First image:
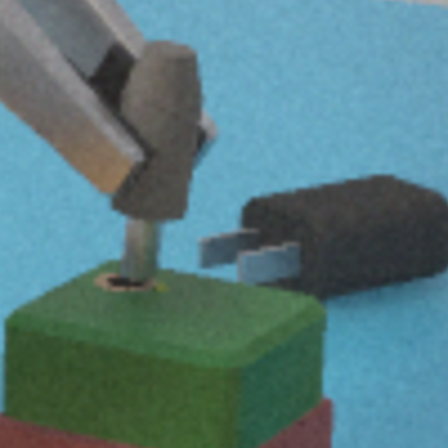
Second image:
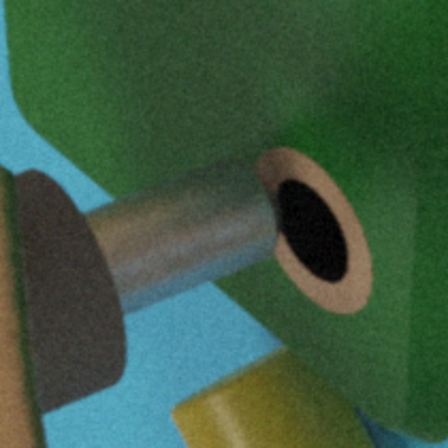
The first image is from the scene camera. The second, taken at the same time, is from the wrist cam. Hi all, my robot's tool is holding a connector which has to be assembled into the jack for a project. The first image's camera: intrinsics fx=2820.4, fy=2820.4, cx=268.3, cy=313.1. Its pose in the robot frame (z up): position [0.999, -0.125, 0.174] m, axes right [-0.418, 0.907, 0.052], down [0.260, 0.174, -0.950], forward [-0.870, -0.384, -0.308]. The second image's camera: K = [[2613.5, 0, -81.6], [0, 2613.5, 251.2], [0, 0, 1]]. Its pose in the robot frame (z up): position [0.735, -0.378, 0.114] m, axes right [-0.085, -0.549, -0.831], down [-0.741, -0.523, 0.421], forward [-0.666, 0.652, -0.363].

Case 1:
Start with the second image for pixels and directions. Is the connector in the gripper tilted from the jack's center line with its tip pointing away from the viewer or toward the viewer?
toward

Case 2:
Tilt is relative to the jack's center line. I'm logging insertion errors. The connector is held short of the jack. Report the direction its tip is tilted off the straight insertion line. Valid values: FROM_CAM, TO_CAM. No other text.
TO_CAM

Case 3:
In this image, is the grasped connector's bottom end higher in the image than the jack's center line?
yes

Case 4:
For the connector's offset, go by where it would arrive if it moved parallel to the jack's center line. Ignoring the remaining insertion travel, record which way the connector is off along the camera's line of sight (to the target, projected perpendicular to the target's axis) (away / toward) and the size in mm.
Away, 0.8 mm

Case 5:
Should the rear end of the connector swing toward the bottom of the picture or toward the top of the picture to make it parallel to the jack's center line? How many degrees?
down, 5.6°

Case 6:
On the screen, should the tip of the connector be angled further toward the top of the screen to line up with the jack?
Yes
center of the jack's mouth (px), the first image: (125, 282)
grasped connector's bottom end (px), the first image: (137, 278)
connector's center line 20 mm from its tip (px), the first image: (156, 149)
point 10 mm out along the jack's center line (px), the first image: (128, 216)
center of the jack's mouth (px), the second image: (312, 230)
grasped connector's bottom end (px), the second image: (261, 201)
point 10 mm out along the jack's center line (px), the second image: (151, 317)
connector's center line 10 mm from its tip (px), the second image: (86, 271)
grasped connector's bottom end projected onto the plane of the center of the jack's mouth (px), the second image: (281, 190)
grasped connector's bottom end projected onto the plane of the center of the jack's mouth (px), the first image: (137, 286)
